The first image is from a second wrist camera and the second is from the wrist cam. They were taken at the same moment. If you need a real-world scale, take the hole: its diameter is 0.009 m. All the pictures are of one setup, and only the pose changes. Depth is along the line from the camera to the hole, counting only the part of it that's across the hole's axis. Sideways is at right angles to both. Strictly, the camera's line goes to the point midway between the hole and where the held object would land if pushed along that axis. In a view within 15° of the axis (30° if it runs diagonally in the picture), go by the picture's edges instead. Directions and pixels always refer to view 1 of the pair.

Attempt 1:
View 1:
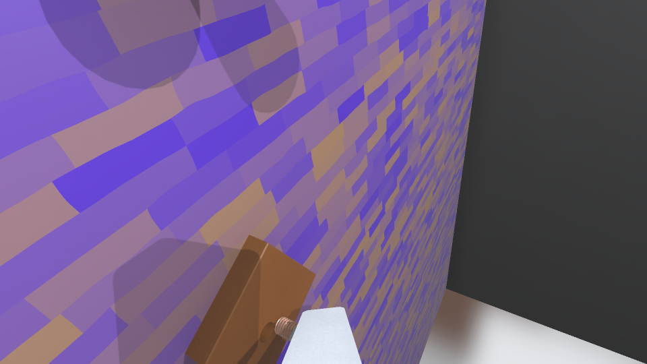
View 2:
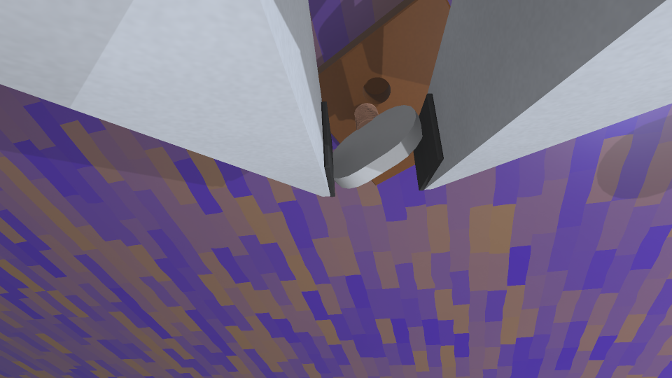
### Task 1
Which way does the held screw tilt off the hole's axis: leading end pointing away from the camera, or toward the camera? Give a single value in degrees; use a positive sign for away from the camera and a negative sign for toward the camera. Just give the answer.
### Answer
5

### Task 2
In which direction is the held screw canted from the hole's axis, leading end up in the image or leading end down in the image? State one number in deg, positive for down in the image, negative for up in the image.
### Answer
2
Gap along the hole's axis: 0.7 mm

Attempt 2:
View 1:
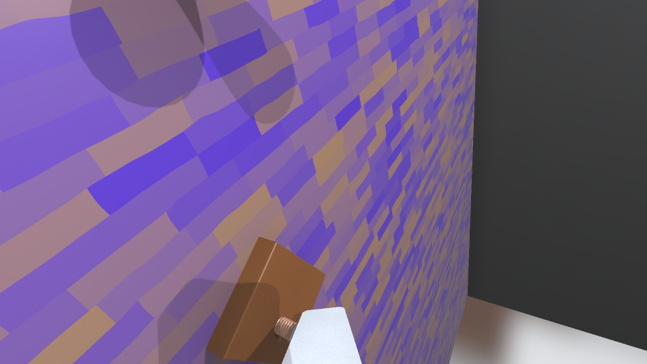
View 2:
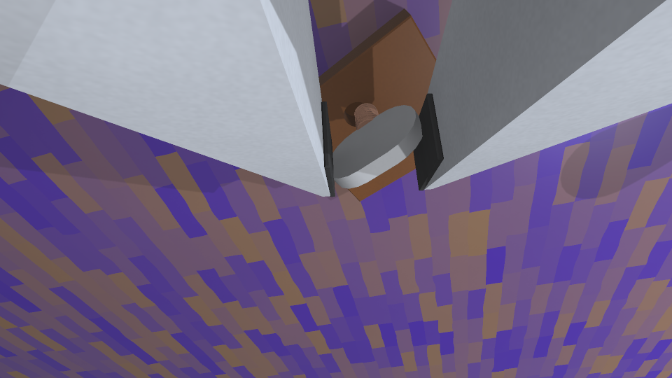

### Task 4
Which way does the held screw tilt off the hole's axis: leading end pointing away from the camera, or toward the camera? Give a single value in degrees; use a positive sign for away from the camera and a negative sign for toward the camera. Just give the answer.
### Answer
0

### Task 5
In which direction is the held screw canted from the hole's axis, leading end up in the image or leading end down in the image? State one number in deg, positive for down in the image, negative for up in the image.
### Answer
0
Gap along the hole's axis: 0.1 mm

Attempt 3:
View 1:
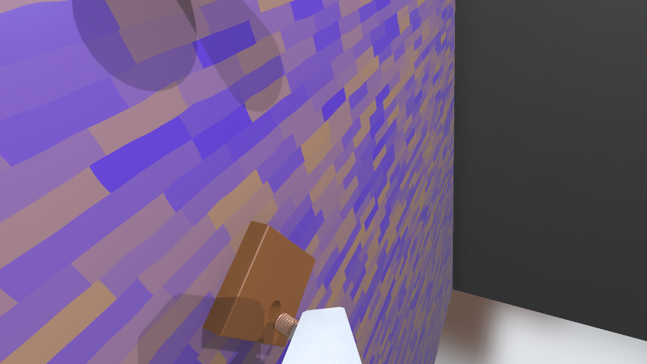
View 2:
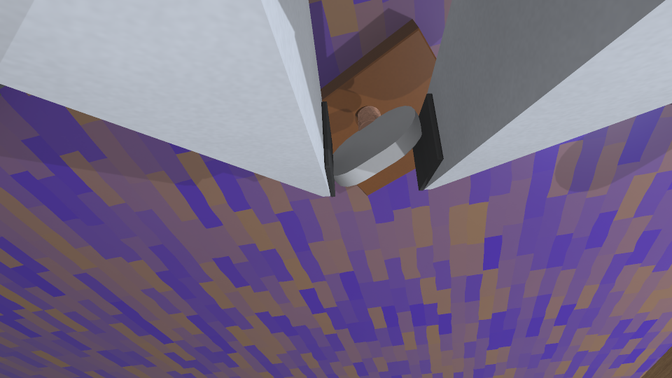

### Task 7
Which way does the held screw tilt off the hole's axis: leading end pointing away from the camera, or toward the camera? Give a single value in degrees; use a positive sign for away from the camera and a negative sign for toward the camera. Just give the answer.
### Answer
1

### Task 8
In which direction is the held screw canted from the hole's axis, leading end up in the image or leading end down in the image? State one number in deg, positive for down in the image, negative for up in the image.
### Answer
-7
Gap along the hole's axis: 6.7 mm

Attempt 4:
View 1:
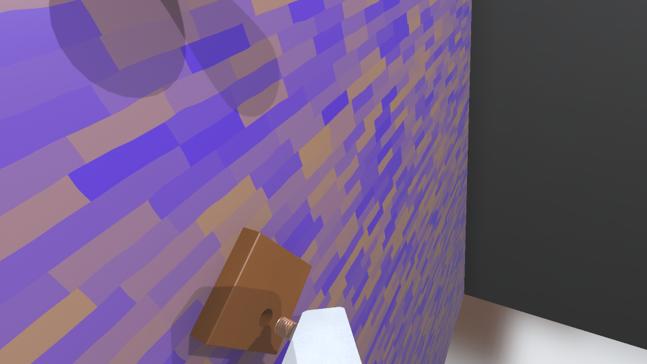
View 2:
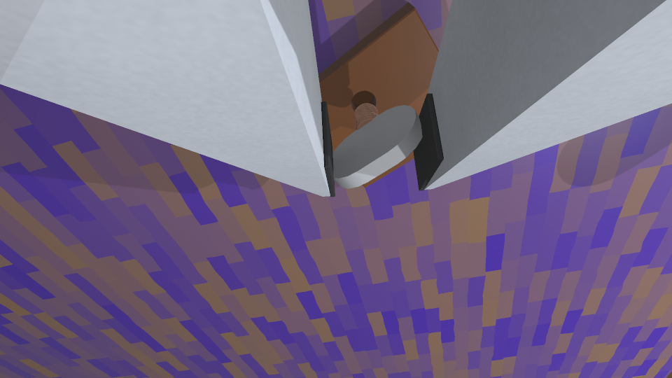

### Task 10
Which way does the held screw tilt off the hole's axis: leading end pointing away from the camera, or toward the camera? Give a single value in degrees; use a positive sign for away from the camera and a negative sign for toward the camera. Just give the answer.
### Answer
0

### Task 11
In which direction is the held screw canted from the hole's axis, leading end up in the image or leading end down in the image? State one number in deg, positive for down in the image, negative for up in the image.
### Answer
0
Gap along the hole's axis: 8.7 mm
